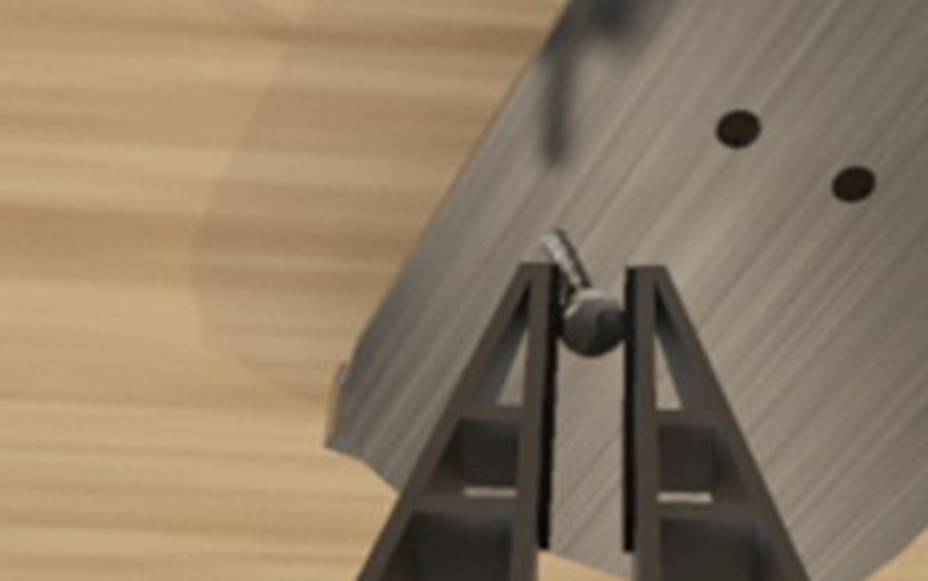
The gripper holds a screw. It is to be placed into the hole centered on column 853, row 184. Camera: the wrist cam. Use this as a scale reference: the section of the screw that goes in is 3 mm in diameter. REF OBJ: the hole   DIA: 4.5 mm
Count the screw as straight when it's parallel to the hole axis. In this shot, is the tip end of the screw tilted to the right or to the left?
It's tilted to the left.
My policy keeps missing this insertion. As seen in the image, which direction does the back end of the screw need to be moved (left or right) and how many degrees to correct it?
Left, 10.1 degrees
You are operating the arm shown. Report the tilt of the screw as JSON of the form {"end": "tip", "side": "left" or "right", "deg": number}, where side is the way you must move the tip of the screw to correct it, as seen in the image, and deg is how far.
{"end": "tip", "side": "right", "deg": 10.1}
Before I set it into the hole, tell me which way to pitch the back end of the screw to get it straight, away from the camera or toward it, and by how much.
Away from the camera by 15.4°
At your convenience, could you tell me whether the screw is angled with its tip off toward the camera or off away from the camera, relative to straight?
Away
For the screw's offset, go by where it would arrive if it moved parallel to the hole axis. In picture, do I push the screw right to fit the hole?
Yes
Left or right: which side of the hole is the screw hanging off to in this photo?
left
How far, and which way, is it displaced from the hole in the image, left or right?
29.8 mm left
